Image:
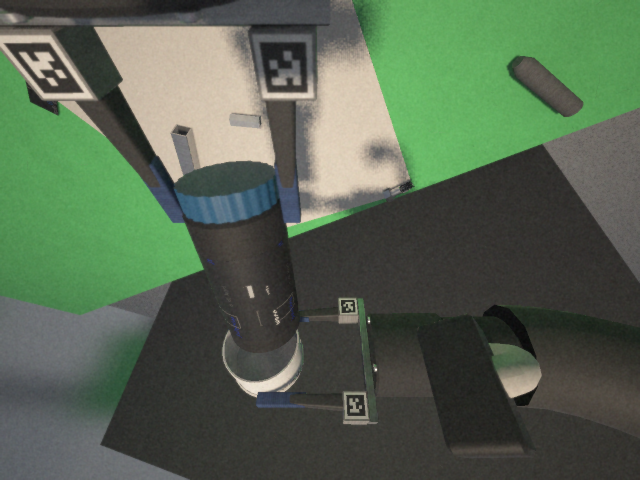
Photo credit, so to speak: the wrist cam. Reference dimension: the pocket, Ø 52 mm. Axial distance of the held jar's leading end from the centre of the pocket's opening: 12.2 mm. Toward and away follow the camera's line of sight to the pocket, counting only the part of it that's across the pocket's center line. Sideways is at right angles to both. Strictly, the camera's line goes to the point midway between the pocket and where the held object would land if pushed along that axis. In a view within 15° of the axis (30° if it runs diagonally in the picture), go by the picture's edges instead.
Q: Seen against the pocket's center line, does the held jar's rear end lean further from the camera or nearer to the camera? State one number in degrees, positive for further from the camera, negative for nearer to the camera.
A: 11
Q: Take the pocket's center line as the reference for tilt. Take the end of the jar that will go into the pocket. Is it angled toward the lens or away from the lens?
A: Toward the lens
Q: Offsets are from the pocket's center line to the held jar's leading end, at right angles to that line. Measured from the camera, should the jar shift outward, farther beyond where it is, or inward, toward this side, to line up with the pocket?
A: Inward
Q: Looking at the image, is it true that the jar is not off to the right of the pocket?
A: No
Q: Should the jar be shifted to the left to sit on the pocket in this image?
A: Yes
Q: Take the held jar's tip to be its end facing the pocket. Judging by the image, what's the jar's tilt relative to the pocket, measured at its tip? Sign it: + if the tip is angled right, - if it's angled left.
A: -5°
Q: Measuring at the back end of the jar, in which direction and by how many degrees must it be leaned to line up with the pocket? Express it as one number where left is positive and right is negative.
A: +5°
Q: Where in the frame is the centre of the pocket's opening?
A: (261,340)
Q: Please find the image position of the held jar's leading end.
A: (266,322)
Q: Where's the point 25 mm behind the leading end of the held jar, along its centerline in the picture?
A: (260,298)
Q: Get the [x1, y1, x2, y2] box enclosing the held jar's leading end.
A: [235, 299, 297, 351]
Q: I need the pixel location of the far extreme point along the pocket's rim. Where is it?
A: (249,312)
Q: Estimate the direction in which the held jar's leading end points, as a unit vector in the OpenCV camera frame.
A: [0.05, 0.82, 0.57]
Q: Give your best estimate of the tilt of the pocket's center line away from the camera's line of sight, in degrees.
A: 25°
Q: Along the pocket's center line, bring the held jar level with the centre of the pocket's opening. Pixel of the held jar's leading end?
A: (269,330)
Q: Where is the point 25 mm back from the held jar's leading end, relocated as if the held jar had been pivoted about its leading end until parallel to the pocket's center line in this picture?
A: (259,305)
